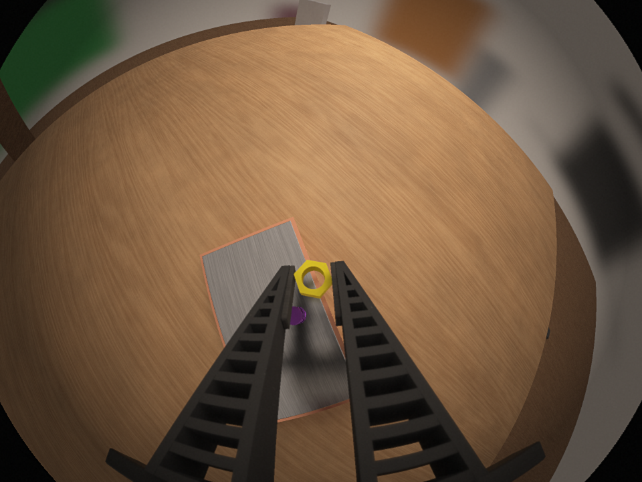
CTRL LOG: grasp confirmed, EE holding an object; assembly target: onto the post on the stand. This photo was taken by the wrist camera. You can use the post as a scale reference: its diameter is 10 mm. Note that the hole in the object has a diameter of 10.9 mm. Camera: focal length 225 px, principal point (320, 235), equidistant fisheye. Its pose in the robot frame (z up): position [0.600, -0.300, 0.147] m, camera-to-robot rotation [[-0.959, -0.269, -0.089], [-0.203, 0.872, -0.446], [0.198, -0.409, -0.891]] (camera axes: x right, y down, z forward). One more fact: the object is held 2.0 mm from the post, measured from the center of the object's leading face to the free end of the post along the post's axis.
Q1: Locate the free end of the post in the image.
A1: (293, 315)
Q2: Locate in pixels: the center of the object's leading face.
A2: (314, 281)
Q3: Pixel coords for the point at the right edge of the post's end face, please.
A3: (302, 316)
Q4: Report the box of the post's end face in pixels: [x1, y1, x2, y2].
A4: [283, 306, 302, 325]
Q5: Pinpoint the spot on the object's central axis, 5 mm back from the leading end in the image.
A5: (313, 279)
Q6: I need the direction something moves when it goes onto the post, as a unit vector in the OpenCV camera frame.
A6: [0.05, 0.33, 0.94]
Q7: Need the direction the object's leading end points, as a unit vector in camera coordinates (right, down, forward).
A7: [0.02, 0.40, 0.92]
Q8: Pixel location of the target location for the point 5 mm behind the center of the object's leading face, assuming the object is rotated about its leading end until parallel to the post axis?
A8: (313, 280)
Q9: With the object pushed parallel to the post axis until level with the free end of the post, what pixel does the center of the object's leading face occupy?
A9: (314, 281)
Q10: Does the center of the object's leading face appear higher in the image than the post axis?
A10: yes
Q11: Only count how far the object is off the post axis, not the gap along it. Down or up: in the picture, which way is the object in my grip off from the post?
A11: up
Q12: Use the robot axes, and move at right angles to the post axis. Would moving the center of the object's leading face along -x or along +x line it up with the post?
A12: +x
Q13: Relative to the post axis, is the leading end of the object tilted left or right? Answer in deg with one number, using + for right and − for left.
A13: -1.6
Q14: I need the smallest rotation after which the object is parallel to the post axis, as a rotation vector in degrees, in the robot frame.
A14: [-4, 1, 1]
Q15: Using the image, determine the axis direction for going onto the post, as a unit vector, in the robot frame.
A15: [-0.22, -0.15, -0.96]
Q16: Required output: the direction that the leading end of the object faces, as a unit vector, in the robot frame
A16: [-0.21, -0.07, -0.98]
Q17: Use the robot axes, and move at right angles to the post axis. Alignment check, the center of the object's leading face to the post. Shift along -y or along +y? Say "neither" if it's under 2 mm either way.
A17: +y
